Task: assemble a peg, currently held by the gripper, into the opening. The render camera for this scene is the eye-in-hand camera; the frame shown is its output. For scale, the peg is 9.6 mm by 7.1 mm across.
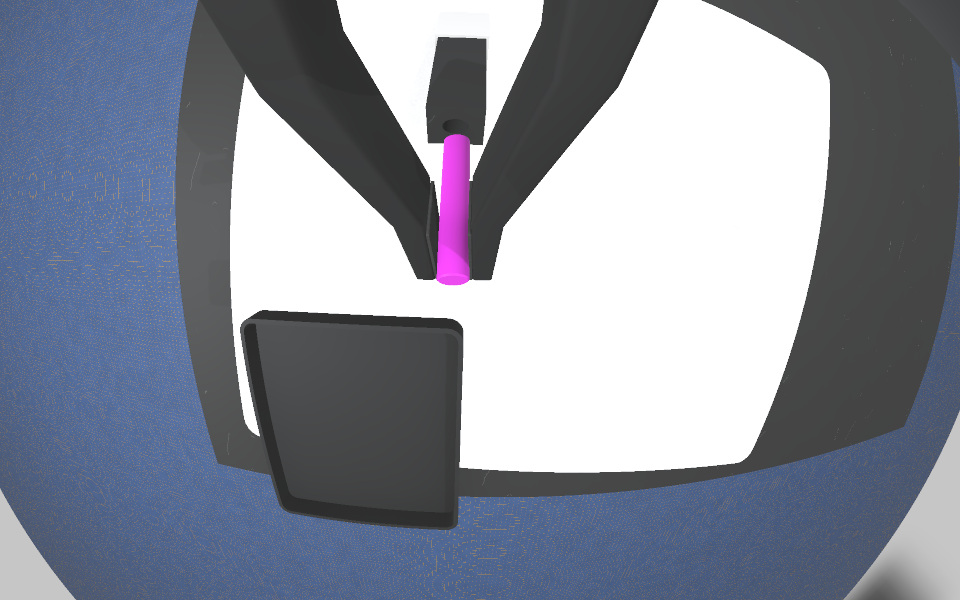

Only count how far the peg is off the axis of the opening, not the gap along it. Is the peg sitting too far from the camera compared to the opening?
Yes

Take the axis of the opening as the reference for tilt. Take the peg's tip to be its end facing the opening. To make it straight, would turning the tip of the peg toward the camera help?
Yes

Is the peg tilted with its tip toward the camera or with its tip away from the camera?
It's tilted 2° with its tip away from the camera.

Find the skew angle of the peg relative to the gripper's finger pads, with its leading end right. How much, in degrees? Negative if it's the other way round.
-1

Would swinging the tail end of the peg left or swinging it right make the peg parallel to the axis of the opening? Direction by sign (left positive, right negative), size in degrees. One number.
1

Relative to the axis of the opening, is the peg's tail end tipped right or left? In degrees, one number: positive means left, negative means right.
-1

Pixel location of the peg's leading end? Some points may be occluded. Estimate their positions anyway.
[456, 140]

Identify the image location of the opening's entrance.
[455, 126]

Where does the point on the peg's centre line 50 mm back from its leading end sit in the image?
[453, 254]

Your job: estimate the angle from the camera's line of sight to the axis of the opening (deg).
43°

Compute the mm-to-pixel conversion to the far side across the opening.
1.9

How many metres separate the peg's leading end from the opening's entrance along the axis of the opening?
0.0051 m

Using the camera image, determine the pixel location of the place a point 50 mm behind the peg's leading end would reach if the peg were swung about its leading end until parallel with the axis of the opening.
[449, 258]

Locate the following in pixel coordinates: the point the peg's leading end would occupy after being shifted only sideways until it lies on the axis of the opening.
[454, 135]

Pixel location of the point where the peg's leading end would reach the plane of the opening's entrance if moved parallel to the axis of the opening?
[457, 131]
